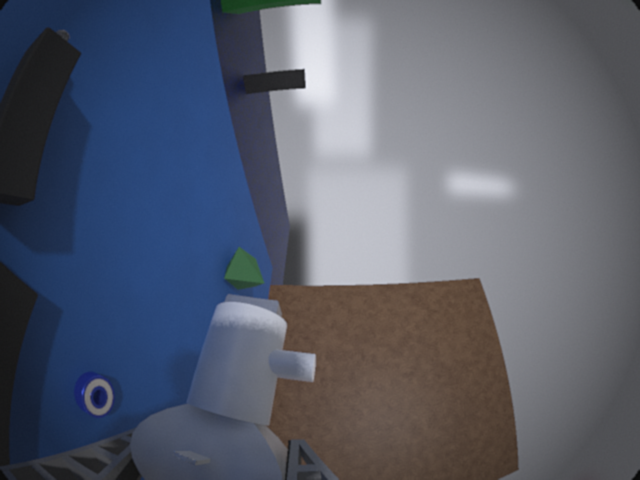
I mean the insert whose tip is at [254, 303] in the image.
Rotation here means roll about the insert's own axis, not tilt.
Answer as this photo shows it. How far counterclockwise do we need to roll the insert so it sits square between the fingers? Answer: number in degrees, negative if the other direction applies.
1
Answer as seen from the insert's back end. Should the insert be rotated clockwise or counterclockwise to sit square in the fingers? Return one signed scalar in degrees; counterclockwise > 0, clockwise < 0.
1
